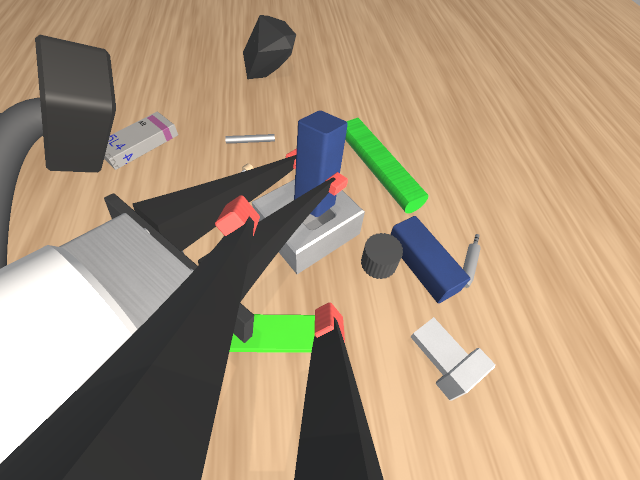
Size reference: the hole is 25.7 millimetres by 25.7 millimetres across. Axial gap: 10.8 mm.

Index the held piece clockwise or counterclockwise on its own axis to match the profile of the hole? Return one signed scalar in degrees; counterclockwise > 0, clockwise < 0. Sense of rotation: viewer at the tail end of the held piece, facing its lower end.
-14
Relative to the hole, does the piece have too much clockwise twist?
No.
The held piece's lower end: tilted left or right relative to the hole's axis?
Left
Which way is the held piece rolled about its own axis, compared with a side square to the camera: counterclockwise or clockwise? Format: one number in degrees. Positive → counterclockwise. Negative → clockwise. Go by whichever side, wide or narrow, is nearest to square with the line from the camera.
-35
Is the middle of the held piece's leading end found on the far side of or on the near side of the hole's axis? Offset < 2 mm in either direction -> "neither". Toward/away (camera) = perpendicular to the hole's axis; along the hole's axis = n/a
neither
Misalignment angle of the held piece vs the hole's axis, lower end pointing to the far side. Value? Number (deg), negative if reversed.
-12
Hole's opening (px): [314, 212]
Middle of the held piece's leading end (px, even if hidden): [314, 203]
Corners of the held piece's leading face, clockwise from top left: [293, 204], [312, 190], [335, 203], [317, 217]
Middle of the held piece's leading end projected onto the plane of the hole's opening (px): [314, 212]
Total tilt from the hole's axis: 12°
